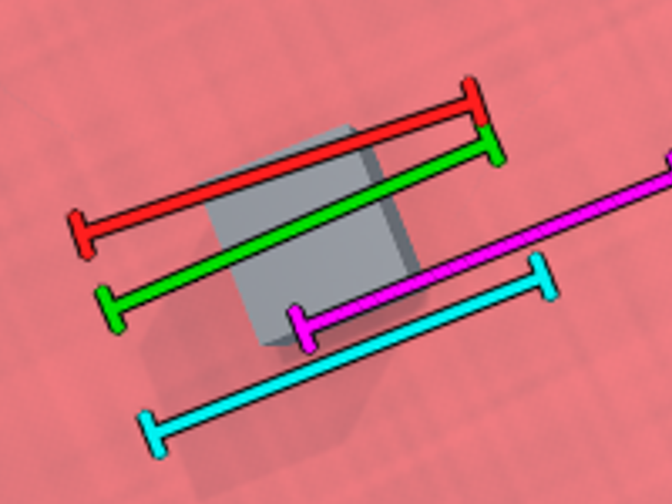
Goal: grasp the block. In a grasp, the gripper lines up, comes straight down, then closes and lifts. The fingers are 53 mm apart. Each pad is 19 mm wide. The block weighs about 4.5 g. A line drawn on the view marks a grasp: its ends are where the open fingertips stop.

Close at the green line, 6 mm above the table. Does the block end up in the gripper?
Yes
